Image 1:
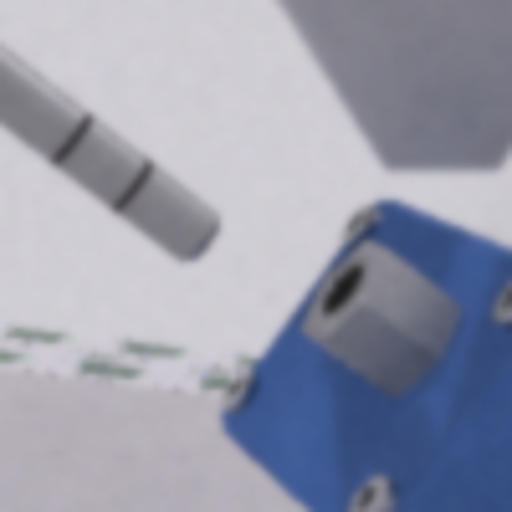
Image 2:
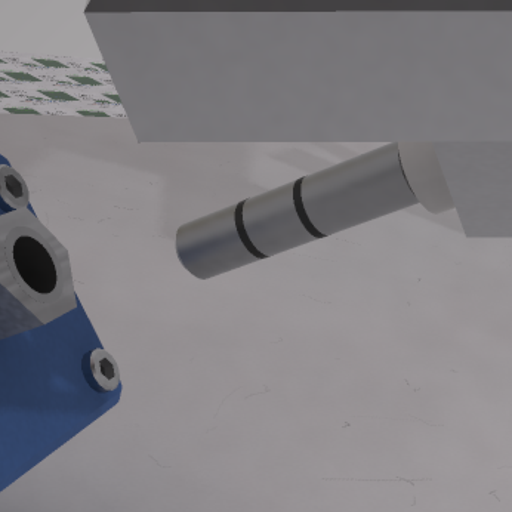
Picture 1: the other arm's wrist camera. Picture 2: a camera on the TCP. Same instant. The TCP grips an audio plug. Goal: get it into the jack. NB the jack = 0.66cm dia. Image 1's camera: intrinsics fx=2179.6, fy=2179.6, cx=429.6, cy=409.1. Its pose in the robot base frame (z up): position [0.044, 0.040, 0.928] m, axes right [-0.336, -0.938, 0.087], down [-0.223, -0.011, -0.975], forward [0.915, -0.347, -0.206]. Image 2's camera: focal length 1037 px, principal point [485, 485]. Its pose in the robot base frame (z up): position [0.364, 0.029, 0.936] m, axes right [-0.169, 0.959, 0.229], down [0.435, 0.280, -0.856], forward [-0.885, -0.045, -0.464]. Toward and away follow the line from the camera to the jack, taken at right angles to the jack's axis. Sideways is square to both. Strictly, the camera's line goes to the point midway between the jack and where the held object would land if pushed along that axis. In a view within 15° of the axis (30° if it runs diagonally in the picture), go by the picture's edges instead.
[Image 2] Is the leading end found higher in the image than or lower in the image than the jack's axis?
lower

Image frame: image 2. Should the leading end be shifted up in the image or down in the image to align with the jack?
up

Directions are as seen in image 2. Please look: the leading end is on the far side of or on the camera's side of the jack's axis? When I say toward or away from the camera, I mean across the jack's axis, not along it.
far side

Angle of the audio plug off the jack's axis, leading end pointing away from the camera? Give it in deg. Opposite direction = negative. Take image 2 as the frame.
7
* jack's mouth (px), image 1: [343, 290]
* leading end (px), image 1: [206, 243]
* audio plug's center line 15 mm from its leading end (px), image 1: [87, 151]
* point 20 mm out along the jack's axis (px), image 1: [195, 179]
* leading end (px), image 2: [189, 253]
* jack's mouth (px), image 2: [35, 265]
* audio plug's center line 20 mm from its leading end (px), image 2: [339, 197]
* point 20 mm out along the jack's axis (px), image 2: [187, 209]
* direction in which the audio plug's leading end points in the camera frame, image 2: [-0.89, 0.20, 0.41]
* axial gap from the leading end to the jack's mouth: 16.1 mm
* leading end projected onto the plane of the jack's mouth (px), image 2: [71, 295]
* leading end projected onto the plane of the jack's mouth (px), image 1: [327, 332]
